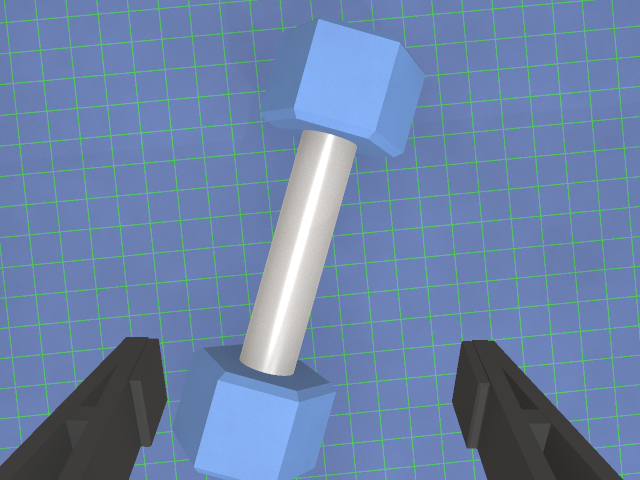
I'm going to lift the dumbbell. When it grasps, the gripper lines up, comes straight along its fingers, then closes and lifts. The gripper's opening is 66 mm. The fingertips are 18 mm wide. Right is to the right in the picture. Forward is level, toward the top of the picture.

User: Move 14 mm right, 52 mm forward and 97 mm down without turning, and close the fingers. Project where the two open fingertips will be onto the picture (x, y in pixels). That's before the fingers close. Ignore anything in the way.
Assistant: (264, 177) and (428, 179)

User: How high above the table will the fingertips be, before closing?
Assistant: 39 mm

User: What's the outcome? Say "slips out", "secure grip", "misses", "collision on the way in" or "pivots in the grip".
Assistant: slips out
